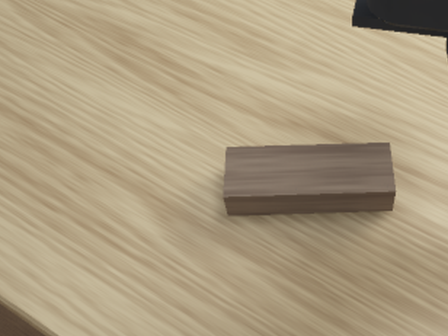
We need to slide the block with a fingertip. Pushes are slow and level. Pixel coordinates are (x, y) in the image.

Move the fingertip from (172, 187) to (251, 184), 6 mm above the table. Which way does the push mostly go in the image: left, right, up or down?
right

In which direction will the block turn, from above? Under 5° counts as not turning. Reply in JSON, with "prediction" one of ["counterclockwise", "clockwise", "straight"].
{"prediction": "straight"}
